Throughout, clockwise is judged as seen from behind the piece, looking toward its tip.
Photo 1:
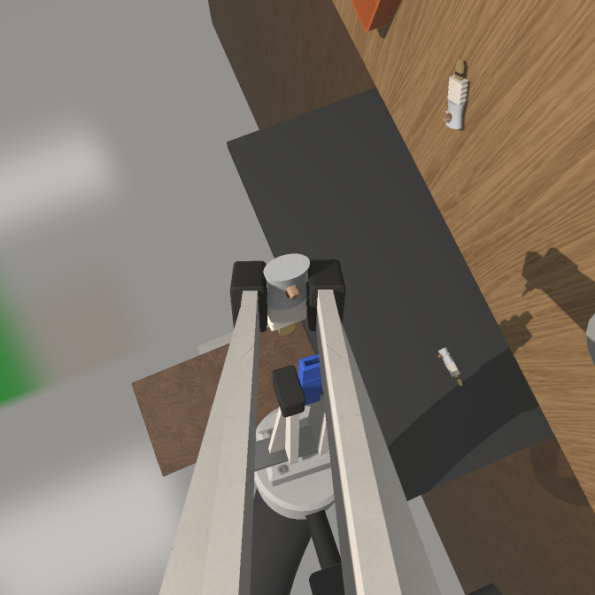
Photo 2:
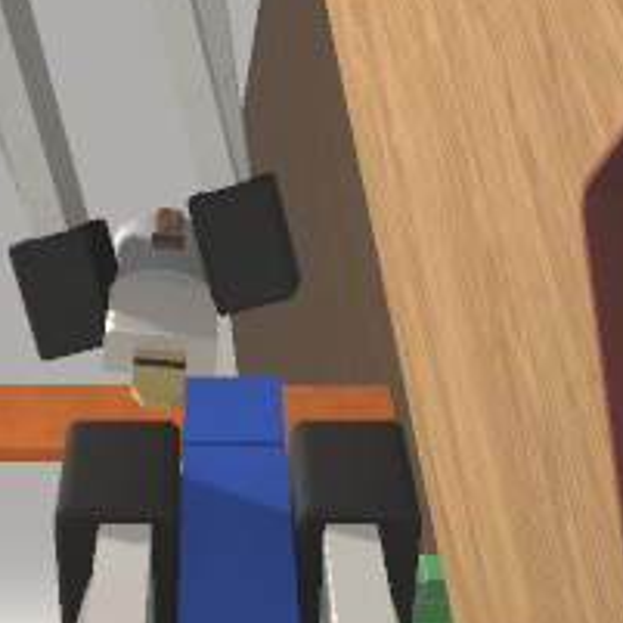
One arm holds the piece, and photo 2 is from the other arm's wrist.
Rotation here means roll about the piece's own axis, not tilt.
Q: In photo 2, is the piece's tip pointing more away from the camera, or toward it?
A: toward

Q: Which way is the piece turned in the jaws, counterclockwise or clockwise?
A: counterclockwise

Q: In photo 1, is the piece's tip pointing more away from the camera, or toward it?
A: away
